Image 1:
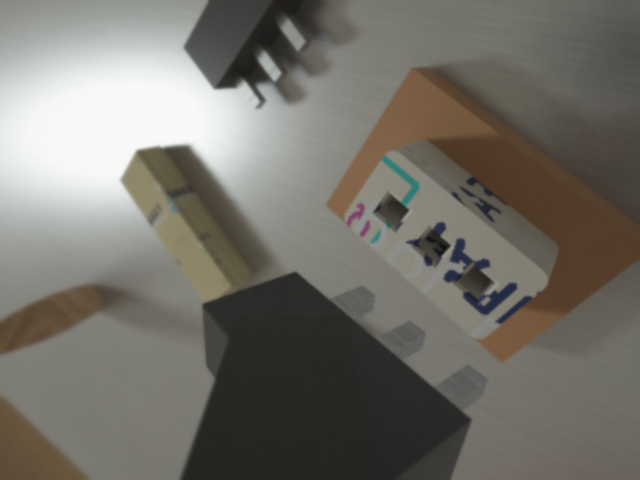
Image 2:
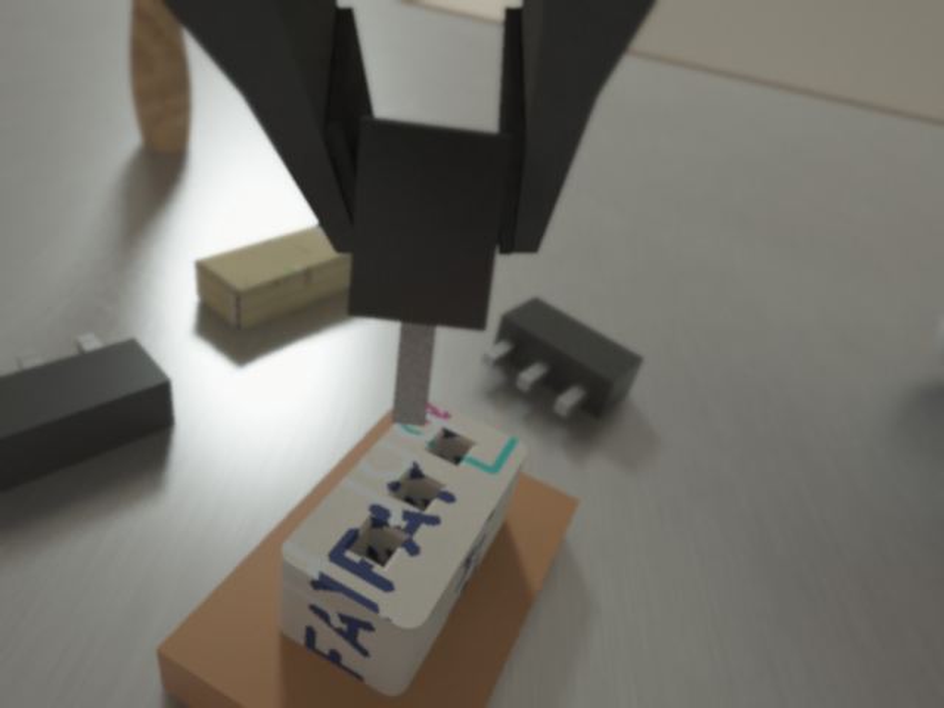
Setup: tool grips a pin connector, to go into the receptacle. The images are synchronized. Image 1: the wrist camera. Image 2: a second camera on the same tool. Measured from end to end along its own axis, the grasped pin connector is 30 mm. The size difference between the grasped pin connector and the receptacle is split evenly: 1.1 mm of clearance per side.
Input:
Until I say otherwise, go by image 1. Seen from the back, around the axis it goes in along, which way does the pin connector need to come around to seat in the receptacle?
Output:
Clockwise

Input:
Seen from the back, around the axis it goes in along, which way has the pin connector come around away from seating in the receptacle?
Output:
Counterclockwise

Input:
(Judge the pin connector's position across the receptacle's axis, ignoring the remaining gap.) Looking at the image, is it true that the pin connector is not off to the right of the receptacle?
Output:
No

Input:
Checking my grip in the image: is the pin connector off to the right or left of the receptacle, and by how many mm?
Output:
Right, 7.2 mm

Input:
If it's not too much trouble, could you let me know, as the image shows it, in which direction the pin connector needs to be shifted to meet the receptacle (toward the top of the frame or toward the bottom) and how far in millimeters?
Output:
Toward the top of the frame, 4.7 mm

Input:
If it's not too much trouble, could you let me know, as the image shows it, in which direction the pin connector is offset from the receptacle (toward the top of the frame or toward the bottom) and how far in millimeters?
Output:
Toward the bottom of the frame, 4.7 mm

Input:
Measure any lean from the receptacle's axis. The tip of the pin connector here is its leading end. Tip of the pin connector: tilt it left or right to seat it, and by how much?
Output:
Left by 20.2°

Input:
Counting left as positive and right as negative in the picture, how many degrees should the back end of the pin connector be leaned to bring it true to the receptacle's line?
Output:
-20.2°
